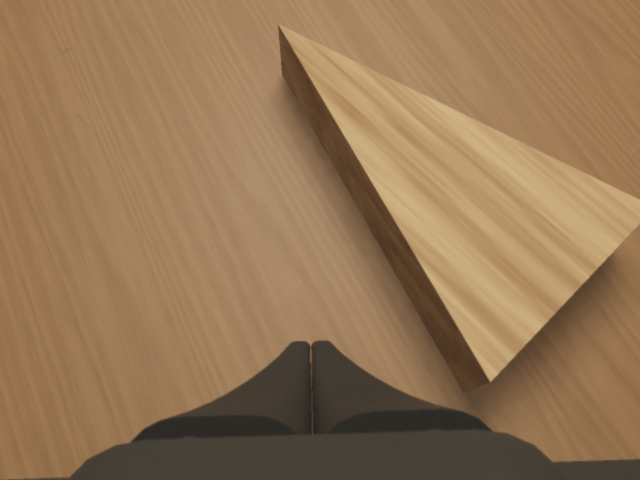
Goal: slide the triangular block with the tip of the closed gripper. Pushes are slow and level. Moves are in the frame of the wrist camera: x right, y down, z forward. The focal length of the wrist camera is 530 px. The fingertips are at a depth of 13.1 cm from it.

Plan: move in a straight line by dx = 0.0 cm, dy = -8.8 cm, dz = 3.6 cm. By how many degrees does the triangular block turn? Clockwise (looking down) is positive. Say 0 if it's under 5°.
14
